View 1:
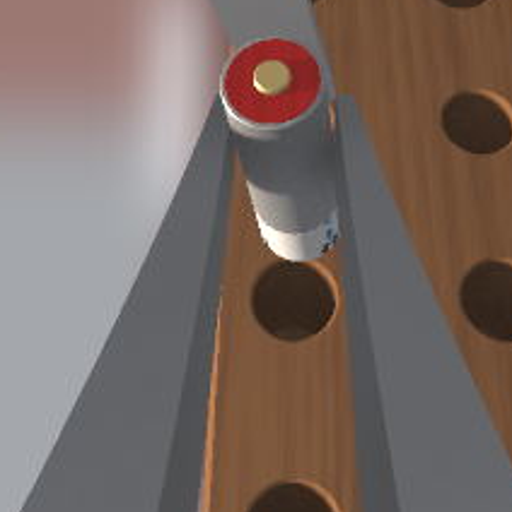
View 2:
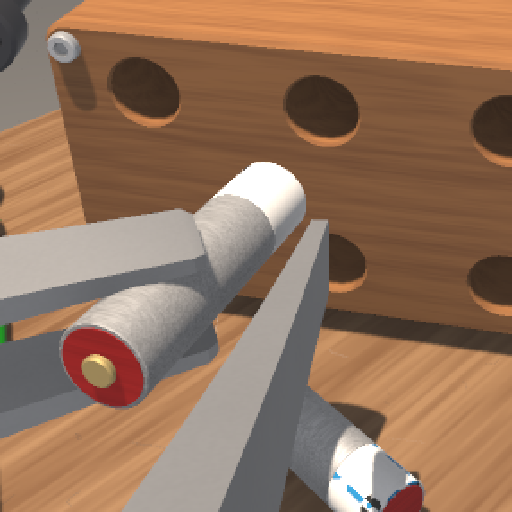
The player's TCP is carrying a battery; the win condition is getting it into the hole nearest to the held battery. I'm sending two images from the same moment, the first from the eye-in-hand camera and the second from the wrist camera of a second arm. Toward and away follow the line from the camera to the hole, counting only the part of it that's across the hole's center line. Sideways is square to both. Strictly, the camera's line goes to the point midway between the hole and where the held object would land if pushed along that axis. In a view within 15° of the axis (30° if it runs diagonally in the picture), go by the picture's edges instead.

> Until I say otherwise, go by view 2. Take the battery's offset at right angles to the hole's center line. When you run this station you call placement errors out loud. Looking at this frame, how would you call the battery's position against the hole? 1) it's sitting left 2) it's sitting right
2
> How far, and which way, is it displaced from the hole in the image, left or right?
0.7 mm right
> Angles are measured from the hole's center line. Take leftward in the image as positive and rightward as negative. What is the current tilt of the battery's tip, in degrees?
-8.1°
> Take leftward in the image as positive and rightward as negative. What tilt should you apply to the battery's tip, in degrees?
8.1°
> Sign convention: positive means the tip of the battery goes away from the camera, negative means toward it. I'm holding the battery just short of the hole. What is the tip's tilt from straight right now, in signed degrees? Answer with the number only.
1.7
